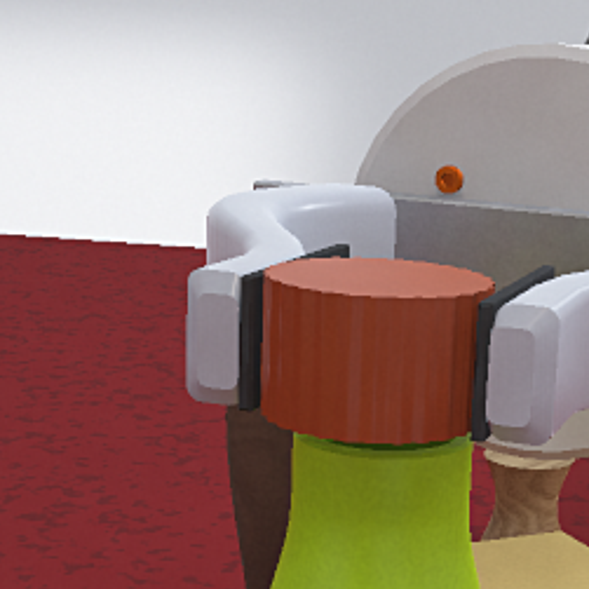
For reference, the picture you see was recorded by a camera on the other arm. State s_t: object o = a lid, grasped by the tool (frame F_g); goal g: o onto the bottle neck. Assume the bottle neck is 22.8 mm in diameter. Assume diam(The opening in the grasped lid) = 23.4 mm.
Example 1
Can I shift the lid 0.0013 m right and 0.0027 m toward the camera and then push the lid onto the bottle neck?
No. That move goes the wrong way. Move the lid 0.0013 m right and 0.0027 m away from the camera. Then guide it straight on.
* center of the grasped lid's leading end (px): (374, 413)
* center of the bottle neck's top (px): (383, 430)
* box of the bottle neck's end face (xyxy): [297, 408, 469, 454]
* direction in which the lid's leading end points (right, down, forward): [-0.07, 0.96, 0.27]
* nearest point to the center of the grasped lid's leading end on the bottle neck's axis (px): (384, 408)
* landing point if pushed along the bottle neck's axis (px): (373, 435)
